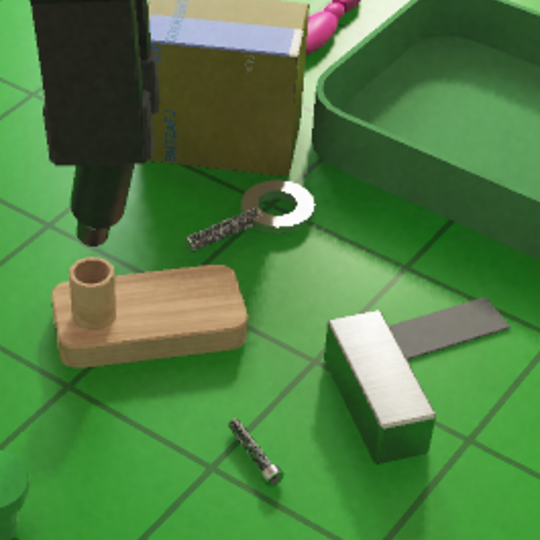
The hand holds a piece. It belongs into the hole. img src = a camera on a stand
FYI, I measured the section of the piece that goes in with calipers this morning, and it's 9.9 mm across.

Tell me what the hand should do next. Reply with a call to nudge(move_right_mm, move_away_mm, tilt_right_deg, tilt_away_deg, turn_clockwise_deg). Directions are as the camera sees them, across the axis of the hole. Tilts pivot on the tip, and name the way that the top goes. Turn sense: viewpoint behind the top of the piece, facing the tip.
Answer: nudge(-0.9, -1.6, -7, 19, 0)

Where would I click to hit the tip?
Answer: (92, 233)

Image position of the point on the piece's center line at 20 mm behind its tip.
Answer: (99, 197)

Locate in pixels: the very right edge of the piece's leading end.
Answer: (107, 233)

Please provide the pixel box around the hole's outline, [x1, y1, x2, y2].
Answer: [73, 259, 109, 283]

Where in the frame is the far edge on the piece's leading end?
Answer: (92, 219)

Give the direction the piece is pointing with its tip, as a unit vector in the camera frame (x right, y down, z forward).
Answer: [-0.15, 0.39, 0.91]

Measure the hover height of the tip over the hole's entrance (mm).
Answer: 14.0 mm

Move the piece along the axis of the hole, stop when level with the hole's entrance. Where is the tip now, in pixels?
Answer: (94, 268)

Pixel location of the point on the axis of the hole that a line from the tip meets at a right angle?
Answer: (89, 236)
